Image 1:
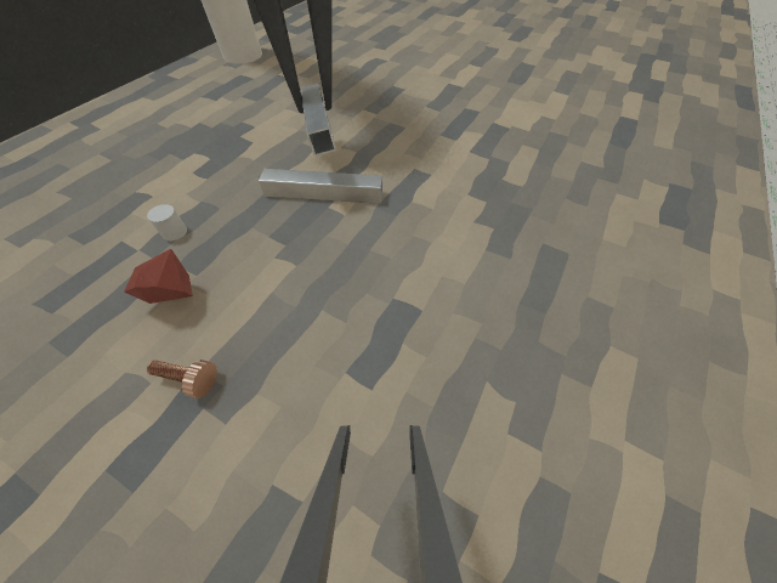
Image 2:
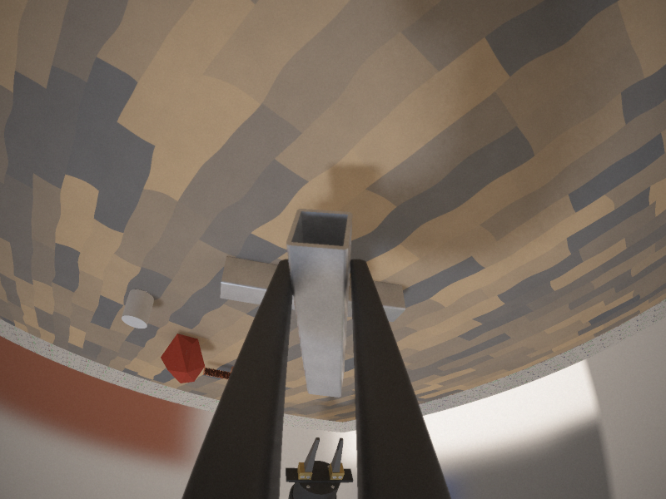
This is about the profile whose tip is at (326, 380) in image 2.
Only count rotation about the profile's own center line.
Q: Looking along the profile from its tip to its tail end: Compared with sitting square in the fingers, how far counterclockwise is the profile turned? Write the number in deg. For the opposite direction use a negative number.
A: 7
